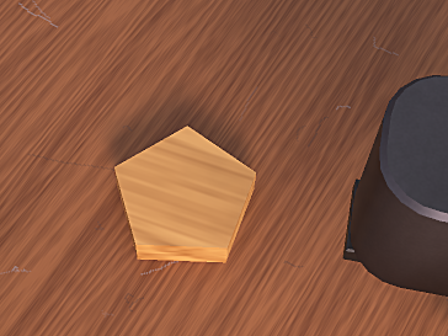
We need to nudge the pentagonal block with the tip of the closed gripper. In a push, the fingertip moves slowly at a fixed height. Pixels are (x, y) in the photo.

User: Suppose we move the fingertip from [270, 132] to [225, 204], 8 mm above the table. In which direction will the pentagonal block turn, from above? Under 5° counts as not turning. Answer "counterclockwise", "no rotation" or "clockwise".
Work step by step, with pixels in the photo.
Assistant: In the photo, it goes mostly down.
The center of mass is at [184, 198].
The push's line passes right of the center of mass.
Pushing down, right of the center of mass, turns it clockwise.
Answer: clockwise
